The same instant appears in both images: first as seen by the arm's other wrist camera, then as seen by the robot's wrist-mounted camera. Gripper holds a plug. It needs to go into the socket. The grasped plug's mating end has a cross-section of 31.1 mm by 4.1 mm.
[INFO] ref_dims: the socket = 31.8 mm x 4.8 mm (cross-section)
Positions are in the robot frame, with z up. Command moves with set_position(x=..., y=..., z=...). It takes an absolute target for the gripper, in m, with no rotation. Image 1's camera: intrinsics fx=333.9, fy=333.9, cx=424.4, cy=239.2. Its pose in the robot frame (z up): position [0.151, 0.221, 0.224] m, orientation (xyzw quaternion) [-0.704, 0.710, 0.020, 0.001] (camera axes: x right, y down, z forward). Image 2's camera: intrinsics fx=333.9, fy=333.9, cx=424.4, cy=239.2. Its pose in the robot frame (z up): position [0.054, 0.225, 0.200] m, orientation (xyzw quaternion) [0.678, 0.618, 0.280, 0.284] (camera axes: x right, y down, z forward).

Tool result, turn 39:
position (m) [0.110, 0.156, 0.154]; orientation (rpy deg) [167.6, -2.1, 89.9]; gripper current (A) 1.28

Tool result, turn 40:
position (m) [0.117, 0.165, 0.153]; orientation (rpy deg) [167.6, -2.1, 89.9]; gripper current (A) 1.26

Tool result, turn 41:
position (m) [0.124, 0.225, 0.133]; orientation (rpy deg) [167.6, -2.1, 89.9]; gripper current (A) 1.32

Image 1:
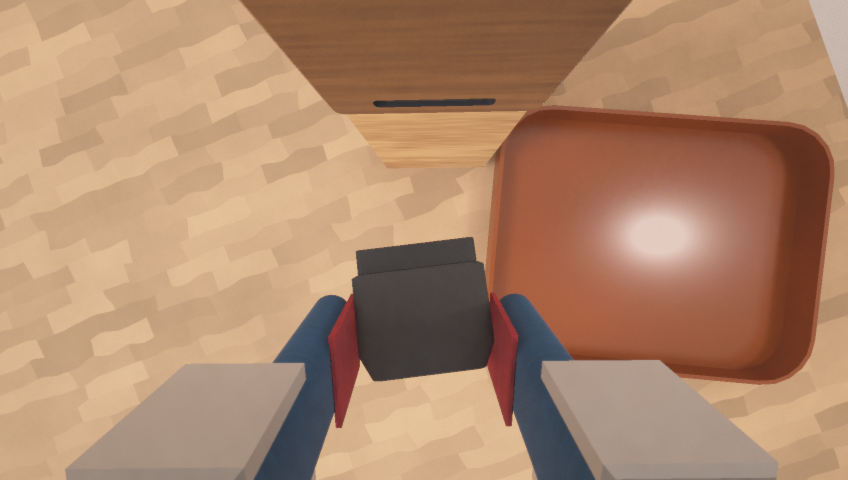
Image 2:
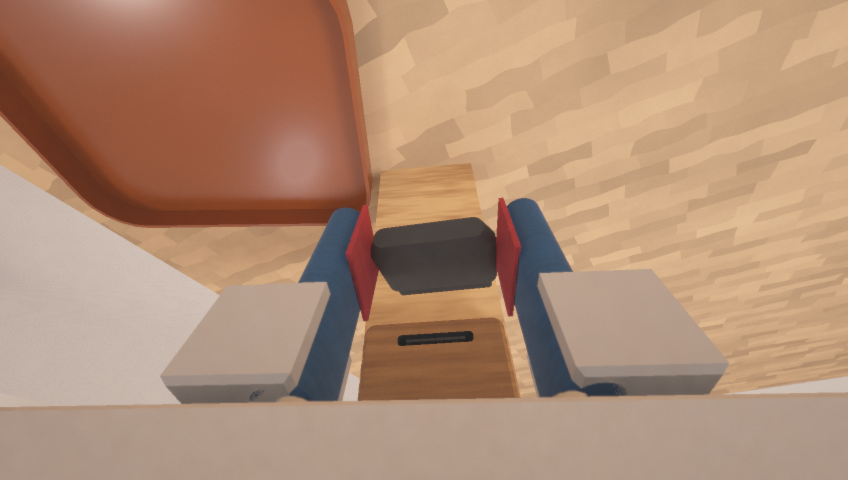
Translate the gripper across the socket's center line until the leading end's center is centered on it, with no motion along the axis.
set_position(x=0.124, y=0.220, z=0.133)
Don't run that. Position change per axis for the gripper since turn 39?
[0.014, 0.069, -0.021]
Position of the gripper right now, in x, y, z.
[0.124, 0.225, 0.133]
